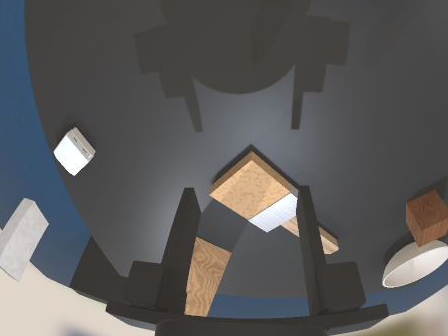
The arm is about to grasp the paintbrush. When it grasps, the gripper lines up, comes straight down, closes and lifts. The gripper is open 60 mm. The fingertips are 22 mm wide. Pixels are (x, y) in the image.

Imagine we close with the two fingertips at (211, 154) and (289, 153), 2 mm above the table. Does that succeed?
No
